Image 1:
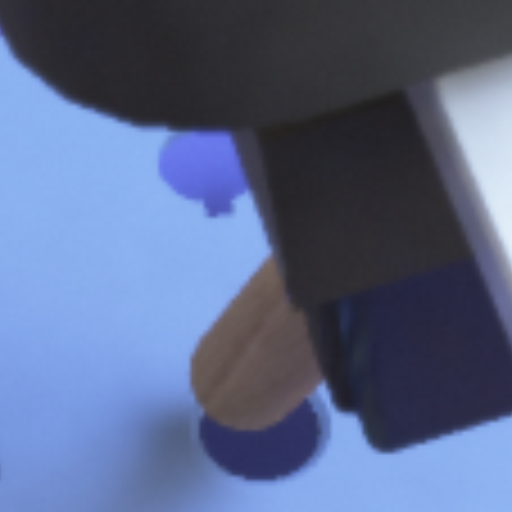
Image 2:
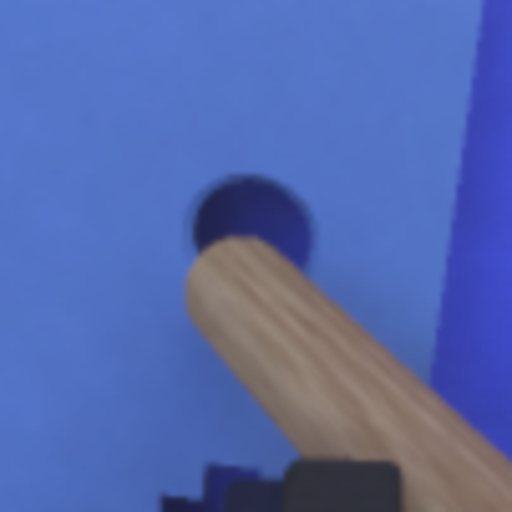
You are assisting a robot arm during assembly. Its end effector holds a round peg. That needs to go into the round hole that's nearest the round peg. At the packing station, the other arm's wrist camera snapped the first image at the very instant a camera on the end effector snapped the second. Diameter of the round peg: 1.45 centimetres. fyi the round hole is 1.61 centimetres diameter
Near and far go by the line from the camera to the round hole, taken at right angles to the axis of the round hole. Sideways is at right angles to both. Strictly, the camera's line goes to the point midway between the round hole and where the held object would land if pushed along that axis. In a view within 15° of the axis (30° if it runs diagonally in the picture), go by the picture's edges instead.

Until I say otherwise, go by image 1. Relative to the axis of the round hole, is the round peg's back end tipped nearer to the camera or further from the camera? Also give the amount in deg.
21° nearer
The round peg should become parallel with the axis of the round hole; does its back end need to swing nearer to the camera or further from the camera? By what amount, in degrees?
21° further
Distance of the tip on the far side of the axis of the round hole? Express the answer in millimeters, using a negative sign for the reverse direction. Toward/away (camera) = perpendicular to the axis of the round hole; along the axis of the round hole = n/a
-0.8
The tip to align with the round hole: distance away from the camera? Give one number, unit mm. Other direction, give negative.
+0.8
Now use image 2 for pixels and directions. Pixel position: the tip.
(239, 291)
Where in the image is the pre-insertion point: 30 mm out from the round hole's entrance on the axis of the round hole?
(217, 327)
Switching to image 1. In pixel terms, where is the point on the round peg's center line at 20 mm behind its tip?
(281, 337)
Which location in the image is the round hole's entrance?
(260, 424)
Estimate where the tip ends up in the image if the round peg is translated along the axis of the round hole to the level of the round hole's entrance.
(242, 428)
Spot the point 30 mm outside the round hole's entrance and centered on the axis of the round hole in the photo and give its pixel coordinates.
(270, 285)
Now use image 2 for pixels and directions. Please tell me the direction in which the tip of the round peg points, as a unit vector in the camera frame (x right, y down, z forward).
[-0.44, -0.38, 0.82]
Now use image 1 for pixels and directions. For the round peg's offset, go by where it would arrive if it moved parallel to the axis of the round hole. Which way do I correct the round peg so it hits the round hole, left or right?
right
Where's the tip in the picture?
(245, 374)
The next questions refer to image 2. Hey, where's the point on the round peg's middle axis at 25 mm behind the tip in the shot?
(298, 353)
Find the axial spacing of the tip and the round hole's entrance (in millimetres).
12.4
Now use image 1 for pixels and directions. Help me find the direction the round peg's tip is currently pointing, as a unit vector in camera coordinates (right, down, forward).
[-0.19, 0.17, 0.97]
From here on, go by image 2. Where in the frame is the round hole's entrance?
(251, 240)
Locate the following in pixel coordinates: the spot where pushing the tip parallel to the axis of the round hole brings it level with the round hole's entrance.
(252, 257)
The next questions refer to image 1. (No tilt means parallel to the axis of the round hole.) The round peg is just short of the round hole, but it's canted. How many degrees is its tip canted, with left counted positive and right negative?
+11°
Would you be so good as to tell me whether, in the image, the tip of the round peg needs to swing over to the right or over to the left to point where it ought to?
It needs to swing 11° over to the right.
